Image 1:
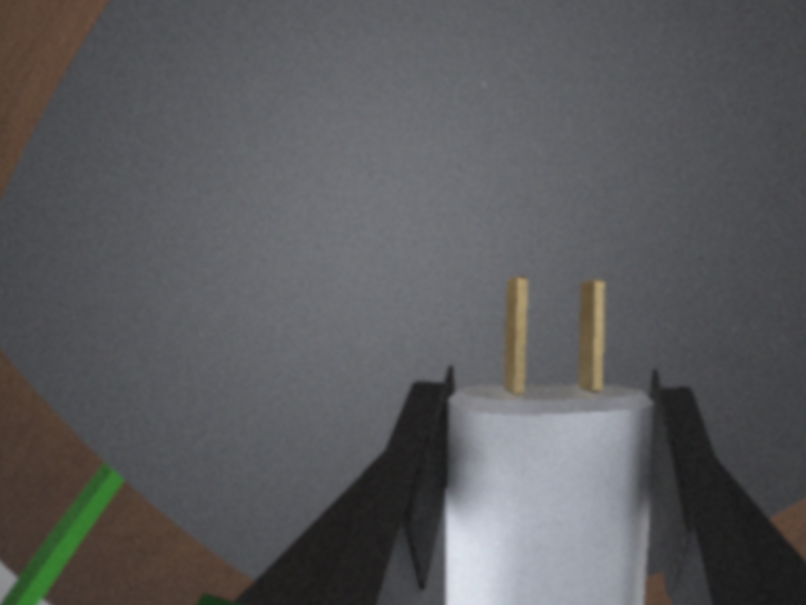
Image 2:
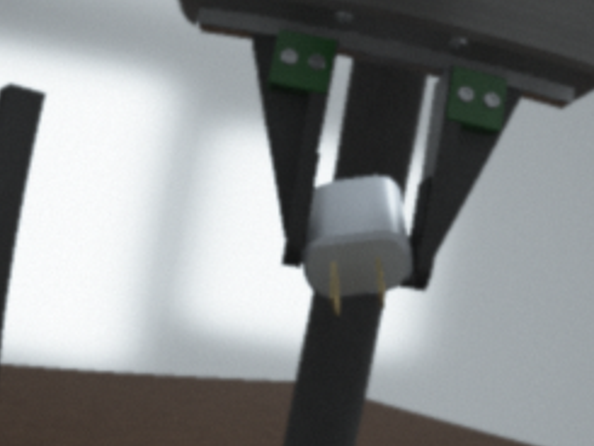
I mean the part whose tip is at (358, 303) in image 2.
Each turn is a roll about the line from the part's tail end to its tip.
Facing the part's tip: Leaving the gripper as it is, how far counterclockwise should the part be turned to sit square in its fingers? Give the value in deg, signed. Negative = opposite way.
-20

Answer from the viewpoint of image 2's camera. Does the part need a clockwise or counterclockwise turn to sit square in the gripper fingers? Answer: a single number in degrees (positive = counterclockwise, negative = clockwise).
-20

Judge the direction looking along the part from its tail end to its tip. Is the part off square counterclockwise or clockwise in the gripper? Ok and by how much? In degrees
clockwise, 20°

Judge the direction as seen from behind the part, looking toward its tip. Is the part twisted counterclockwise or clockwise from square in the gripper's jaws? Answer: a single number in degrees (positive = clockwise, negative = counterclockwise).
20
